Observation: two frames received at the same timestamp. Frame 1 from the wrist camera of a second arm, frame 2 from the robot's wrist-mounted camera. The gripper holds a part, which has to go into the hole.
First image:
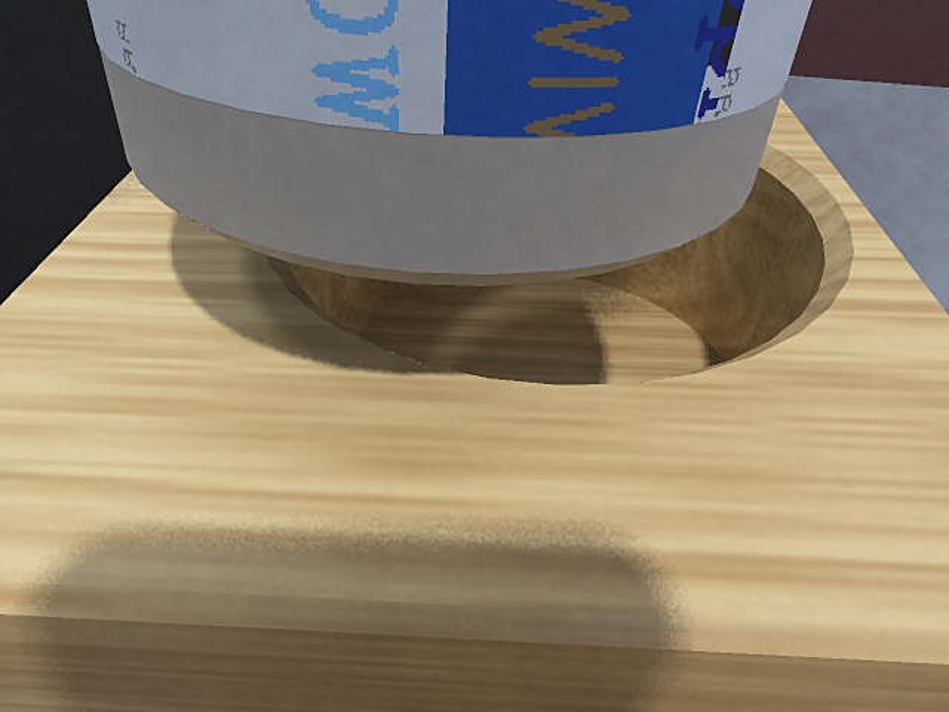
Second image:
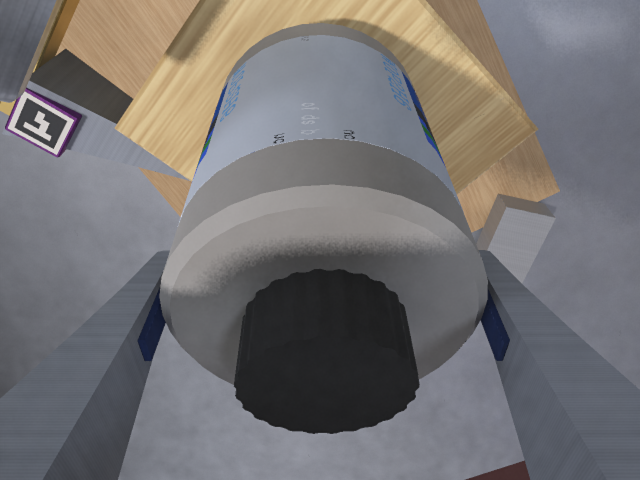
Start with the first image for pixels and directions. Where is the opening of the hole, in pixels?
[548, 192]
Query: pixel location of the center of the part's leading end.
[447, 149]
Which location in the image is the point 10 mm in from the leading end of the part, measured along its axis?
[451, 33]
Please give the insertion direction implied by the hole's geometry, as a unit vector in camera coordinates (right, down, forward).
[0.00, 0.76, 0.65]
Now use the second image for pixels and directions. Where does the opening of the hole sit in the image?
[318, 154]
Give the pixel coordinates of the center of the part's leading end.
[318, 123]
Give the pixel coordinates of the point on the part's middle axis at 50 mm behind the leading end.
[322, 246]
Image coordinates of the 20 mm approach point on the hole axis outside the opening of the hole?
[317, 187]
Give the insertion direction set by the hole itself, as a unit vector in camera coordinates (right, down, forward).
[0.00, -0.60, 0.80]
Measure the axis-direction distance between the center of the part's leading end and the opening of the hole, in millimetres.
9.0 mm
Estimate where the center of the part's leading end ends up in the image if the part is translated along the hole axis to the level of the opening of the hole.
[318, 111]
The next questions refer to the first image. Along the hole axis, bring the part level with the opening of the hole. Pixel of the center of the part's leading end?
[449, 232]
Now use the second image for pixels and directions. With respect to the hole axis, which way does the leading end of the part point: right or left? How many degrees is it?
left, 1 degree
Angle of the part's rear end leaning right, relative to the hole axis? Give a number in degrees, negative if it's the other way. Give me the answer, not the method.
1
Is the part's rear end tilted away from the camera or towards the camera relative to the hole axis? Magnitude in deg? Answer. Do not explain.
away, 6 degrees
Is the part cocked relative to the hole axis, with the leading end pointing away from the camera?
no
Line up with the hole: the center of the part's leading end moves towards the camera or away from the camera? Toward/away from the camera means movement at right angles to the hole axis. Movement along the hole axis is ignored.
away
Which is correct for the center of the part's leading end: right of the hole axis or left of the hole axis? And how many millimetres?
left, 0.2 mm
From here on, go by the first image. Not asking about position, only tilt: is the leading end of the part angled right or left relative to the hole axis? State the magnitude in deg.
left, 3 degrees
